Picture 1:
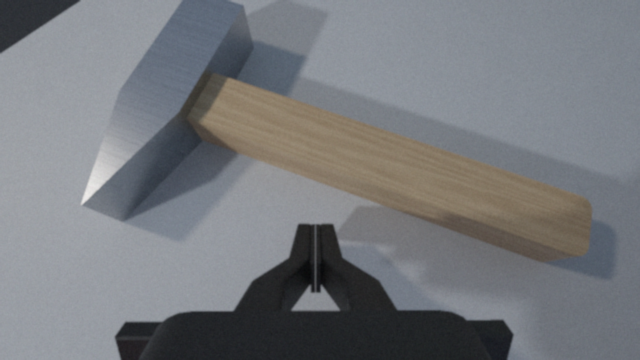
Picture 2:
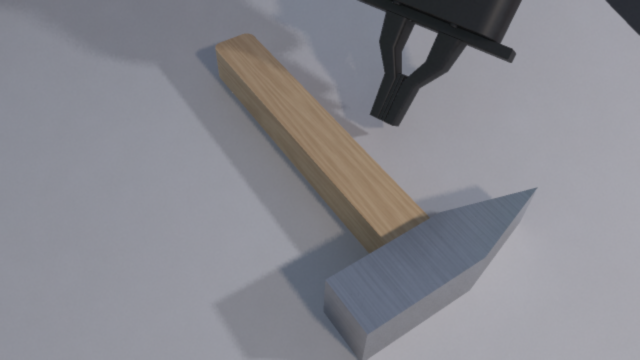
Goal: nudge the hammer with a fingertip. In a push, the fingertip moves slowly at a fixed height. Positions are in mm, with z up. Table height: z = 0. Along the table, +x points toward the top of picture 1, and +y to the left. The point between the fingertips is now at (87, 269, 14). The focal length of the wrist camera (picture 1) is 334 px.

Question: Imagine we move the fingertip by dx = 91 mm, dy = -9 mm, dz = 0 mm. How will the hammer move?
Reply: It slides, and turns counterclockwise by about 45° (seen from above).
